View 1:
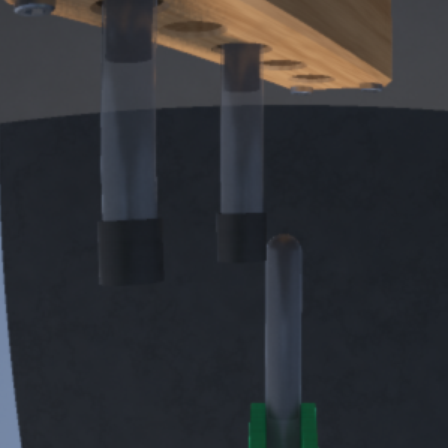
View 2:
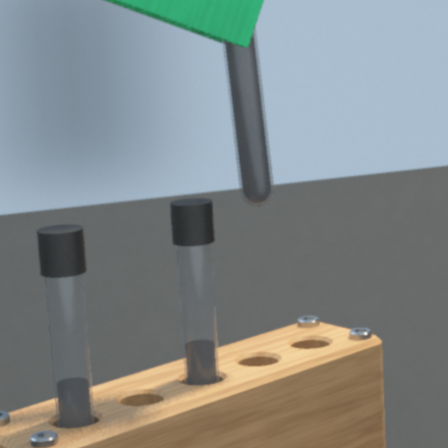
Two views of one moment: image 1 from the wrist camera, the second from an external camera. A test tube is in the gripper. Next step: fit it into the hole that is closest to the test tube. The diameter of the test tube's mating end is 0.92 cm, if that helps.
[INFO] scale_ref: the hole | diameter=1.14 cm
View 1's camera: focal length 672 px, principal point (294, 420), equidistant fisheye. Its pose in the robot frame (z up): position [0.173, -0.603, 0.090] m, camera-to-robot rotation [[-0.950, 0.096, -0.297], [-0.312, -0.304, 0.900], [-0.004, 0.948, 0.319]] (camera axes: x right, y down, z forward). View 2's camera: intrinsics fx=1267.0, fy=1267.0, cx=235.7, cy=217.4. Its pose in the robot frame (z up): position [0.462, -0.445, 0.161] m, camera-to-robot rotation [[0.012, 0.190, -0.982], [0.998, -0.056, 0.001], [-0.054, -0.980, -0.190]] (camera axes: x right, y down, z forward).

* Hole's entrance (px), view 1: (280, 65)
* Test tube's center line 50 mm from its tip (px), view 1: (283, 425)
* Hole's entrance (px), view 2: (258, 359)
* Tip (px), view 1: (283, 234)
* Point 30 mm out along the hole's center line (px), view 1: (280, 182)
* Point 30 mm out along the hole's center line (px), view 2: (252, 253)
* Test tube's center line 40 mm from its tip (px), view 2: (241, 59)
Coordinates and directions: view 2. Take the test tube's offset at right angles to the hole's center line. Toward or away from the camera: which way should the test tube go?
Toward the camera
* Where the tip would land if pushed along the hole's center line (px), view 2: (266, 356)
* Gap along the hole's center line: 43 mm
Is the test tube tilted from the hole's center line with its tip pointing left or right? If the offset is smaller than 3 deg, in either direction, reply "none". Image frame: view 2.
Right
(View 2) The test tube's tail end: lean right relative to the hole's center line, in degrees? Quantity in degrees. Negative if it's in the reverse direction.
-4
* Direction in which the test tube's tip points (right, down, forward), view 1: [0.01, -0.97, -0.25]
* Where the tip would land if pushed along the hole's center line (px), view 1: (284, 67)
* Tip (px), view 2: (258, 205)
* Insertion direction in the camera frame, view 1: [0.00, -0.95, -0.32]
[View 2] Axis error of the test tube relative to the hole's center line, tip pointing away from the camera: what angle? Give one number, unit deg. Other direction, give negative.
1
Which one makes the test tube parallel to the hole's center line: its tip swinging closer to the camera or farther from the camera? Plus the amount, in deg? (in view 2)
Closer, 1 deg
